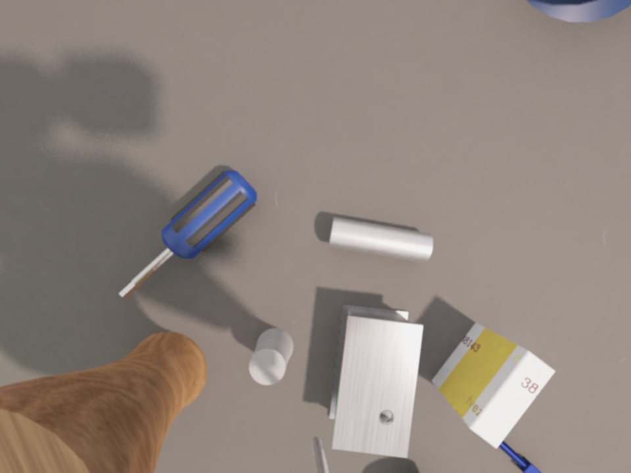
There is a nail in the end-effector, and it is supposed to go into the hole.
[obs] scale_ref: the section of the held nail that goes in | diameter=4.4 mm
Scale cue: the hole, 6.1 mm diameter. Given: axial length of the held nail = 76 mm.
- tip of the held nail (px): (315,436)
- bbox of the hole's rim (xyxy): [380, 411, 392, 423]
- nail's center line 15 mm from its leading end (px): (318,452)
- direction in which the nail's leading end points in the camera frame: [-0.09, 0.22, 0.97]
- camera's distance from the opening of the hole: 18.2 cm
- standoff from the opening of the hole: 13.7 mm
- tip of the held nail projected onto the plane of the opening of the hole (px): (315,418)

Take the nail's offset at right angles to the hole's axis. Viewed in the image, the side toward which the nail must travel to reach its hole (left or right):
Right

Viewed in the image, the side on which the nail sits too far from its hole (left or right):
Left

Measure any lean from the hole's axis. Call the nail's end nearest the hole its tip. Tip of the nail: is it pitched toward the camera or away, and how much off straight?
Away, 11.3°

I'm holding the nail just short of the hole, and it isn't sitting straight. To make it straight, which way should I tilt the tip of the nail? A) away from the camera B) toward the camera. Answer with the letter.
B
